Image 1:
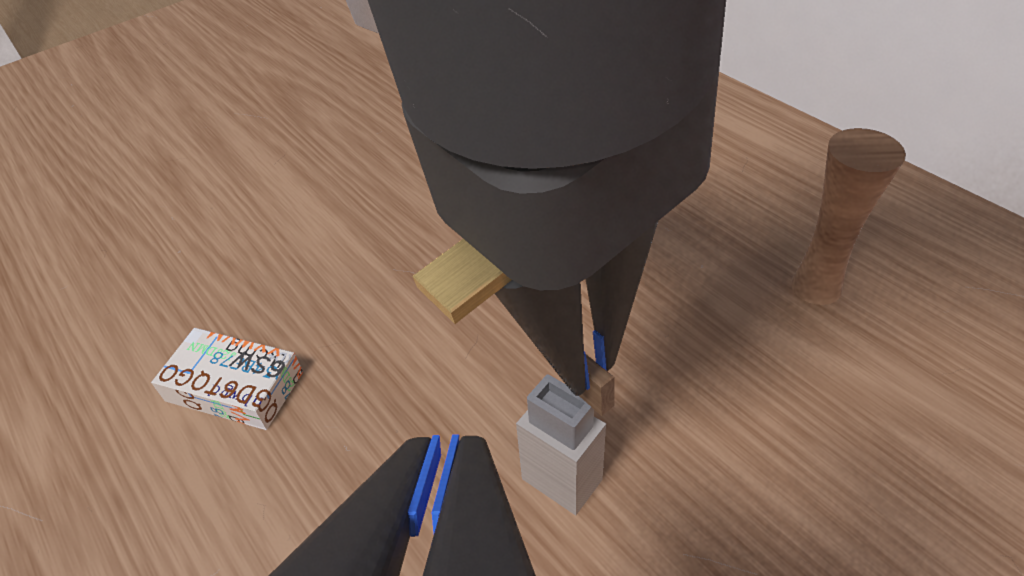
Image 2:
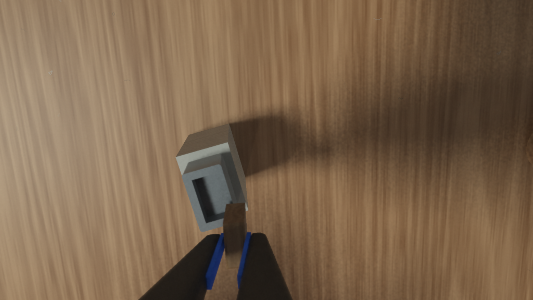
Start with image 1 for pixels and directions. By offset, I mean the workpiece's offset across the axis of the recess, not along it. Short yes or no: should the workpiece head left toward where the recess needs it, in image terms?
Yes
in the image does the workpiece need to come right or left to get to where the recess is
left
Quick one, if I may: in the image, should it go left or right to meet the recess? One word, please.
left
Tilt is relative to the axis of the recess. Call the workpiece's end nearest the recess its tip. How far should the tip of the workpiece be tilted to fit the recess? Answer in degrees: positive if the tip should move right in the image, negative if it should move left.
-3°
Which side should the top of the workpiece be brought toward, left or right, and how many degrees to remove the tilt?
Right, 3°
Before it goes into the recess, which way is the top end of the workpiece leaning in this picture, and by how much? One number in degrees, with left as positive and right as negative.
3°
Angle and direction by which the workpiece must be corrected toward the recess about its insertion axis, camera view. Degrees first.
12° counterclockwise
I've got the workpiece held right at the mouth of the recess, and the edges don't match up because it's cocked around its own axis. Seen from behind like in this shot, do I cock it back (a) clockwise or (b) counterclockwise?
b
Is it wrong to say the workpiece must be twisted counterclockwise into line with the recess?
No
